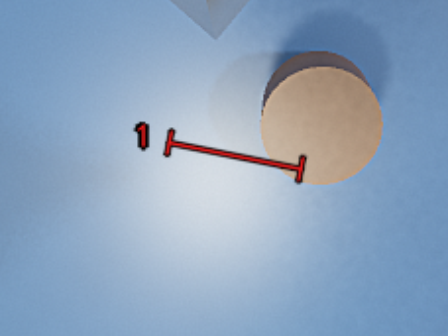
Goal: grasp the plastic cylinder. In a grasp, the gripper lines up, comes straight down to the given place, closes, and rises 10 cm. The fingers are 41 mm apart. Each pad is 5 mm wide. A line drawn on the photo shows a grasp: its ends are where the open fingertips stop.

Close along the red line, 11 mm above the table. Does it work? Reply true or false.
false
